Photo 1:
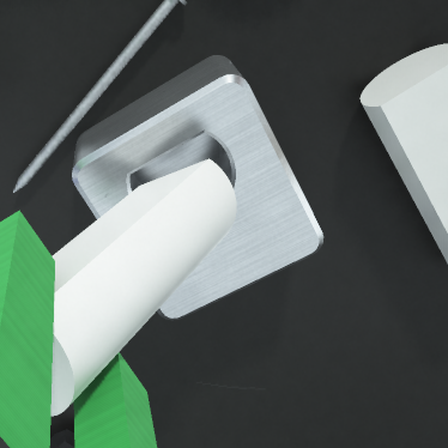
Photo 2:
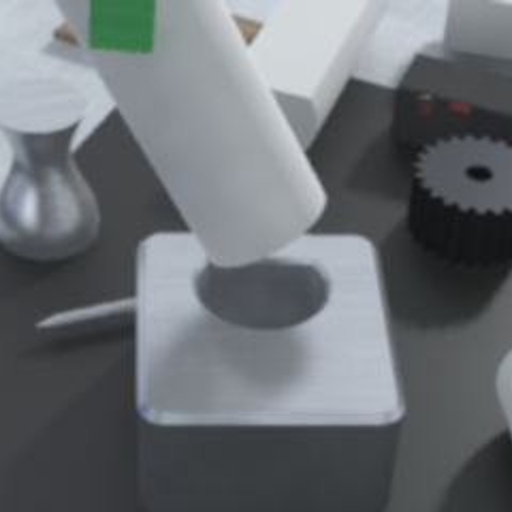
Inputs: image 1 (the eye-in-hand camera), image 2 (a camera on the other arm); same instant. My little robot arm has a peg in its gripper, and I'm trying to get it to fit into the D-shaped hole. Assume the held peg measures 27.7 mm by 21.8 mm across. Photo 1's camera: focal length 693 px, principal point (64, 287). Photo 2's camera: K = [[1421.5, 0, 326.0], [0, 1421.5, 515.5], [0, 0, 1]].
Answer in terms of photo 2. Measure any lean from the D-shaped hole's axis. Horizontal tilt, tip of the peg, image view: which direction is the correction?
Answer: Left

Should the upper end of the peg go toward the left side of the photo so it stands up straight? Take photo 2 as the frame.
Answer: No

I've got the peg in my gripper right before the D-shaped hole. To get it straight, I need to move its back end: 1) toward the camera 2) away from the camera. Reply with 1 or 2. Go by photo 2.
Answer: 1
